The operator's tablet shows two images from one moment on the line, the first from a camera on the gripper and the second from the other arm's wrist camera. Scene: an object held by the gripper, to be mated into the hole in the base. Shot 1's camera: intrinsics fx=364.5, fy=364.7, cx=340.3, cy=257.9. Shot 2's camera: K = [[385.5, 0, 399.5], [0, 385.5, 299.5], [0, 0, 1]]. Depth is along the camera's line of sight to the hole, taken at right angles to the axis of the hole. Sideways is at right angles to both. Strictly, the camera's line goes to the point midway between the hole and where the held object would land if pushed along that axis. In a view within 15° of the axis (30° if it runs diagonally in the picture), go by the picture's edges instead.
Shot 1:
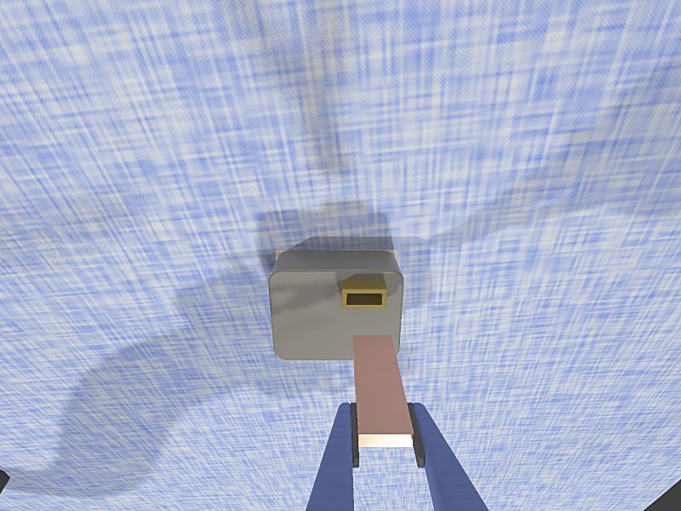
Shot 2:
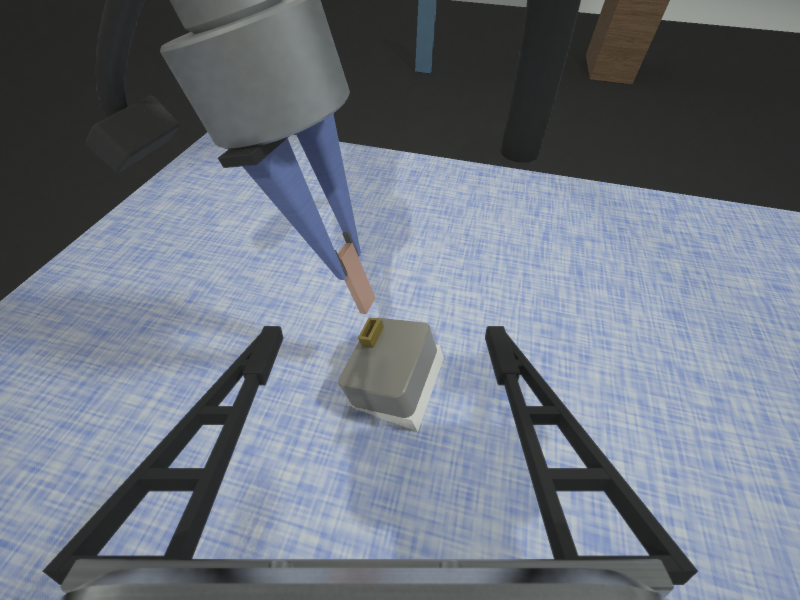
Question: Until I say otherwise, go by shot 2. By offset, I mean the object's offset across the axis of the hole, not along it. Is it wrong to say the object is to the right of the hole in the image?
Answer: No
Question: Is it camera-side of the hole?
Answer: Yes.
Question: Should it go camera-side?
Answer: No.
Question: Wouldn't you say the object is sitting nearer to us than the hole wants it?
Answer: Yes
